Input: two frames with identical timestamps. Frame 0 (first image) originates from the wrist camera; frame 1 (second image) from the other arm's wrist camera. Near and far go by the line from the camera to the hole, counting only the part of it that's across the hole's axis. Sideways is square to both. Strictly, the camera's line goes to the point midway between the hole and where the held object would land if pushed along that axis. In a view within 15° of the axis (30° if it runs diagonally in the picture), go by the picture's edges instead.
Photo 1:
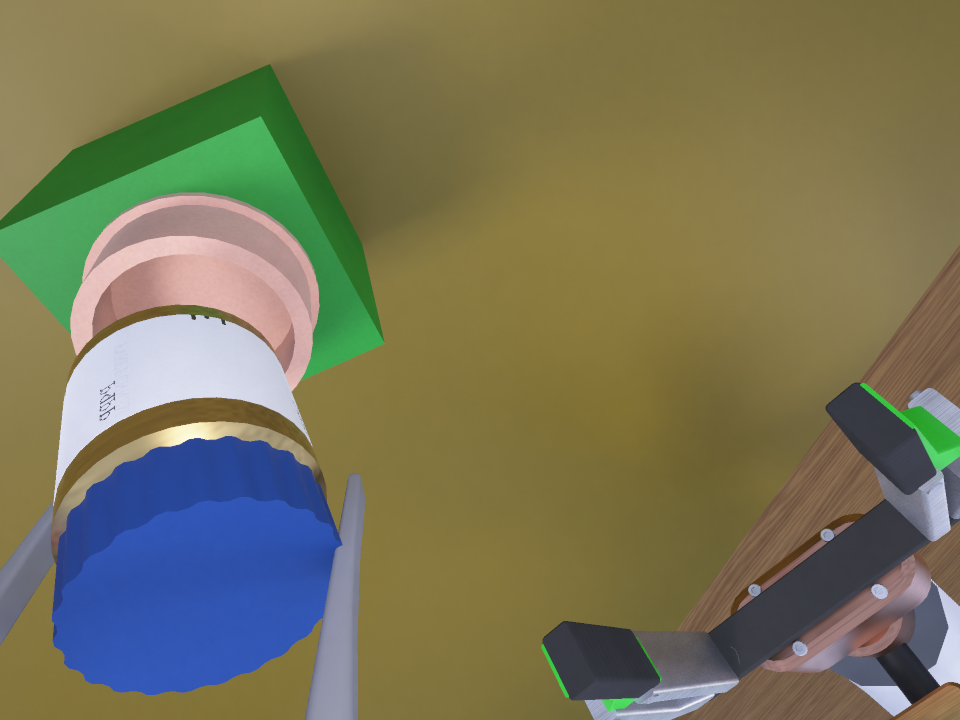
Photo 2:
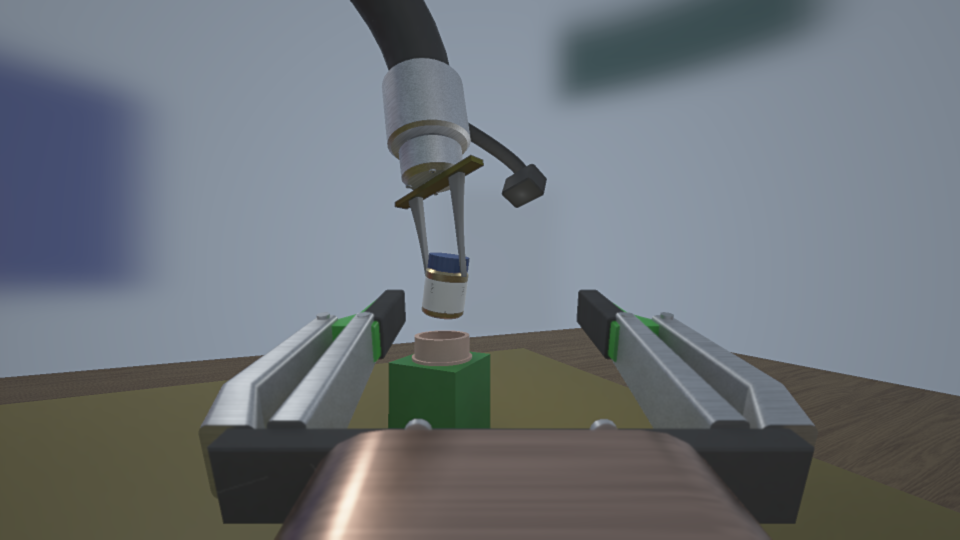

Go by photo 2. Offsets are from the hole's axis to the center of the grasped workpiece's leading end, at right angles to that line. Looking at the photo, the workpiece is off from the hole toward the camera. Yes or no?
No

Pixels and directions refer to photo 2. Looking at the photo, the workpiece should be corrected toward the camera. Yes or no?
Yes

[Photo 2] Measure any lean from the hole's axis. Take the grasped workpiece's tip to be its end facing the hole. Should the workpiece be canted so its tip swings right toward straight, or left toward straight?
Right

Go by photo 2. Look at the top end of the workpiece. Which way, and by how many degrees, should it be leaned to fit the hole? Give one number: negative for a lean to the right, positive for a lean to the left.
+6.8°

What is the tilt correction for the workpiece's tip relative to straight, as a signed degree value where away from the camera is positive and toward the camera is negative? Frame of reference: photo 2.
-9.7°

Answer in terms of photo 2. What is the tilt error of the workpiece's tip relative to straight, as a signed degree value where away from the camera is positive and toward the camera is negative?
+9.7°
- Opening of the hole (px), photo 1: (198,340)
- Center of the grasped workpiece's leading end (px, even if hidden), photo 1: (180,386)
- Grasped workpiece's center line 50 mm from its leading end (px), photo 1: (212,597)
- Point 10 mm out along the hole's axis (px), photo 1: (192,366)
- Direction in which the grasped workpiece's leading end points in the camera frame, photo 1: [-0.43, -0.50, 0.75]
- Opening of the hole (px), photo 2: (442,334)
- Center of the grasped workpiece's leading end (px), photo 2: (442,313)
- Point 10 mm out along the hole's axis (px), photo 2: (442,323)
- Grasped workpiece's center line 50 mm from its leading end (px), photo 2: (449,256)
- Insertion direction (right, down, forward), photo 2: [0.00, 1.00, -0.02]
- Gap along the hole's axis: 18.2 mm
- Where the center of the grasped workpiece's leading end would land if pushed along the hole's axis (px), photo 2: (442,334)
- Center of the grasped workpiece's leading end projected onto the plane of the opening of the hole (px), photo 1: (193,337)

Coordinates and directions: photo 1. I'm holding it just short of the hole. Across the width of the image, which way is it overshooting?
To the left.

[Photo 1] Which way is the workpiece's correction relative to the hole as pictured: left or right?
Right
